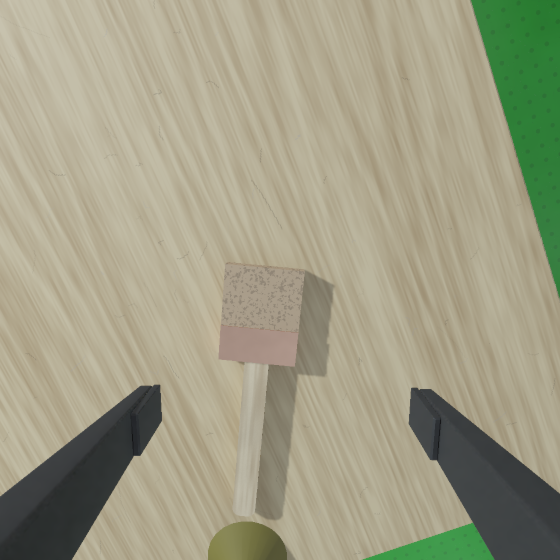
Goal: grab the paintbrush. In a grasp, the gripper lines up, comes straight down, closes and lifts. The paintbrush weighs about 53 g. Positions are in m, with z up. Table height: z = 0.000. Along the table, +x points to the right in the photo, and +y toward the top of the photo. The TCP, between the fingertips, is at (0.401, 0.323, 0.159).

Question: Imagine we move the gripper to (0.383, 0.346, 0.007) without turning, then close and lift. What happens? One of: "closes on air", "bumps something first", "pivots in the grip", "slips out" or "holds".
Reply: holds
